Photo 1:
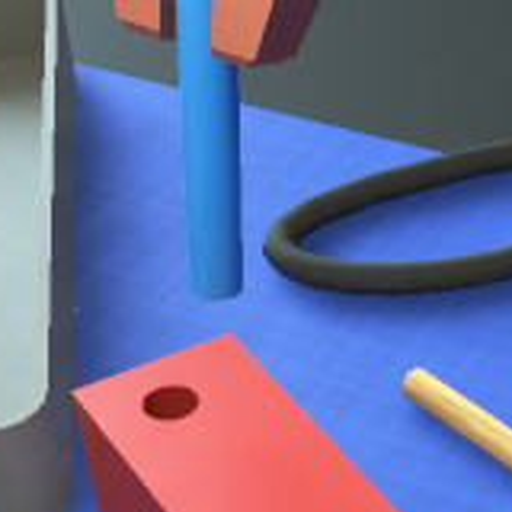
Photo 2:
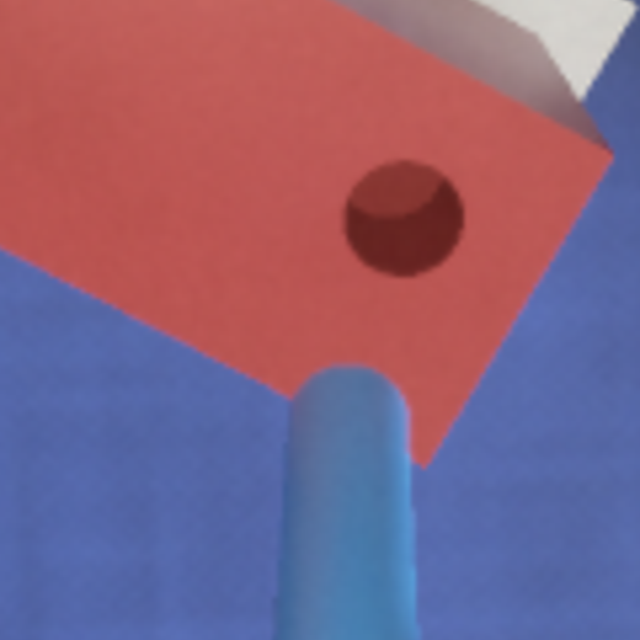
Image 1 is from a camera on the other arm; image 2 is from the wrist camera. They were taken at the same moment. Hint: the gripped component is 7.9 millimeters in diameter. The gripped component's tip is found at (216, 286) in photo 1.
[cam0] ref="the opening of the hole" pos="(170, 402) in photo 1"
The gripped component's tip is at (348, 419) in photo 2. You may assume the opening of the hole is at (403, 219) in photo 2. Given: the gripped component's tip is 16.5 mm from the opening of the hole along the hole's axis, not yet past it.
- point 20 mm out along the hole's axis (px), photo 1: (150, 287)
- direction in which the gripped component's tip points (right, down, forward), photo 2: [0.02, -0.29, 0.96]
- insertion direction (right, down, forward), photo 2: [-0.04, -0.22, 0.98]
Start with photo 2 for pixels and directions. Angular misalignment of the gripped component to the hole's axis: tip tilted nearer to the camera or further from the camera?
nearer
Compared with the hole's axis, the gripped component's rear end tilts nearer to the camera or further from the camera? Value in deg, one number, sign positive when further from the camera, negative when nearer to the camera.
4
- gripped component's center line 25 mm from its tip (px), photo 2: (345, 615)
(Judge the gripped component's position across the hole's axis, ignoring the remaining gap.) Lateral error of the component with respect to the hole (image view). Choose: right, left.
Left
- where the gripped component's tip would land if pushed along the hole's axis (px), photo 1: (229, 380)
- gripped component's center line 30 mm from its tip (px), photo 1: (209, 83)
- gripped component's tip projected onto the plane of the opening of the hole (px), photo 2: (336, 336)
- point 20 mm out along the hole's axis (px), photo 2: (426, 307)
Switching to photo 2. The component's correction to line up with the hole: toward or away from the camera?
Toward
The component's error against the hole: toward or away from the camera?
Away
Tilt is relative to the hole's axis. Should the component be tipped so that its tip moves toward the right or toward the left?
Its tip should move toward the left.
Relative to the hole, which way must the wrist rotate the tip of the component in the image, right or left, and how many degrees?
Left, 4 degrees
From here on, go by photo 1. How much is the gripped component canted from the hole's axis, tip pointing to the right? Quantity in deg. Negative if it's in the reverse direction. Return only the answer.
-5
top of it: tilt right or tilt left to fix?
left
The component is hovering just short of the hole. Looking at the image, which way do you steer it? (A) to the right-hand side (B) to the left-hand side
B
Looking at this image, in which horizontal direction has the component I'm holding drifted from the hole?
To the right.
